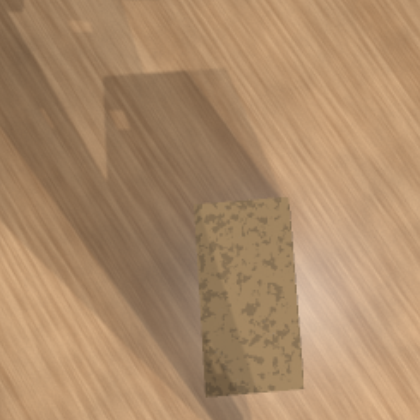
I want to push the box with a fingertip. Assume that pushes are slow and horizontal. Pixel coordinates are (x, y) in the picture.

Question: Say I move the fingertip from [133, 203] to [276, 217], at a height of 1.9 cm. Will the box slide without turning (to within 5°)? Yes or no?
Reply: No
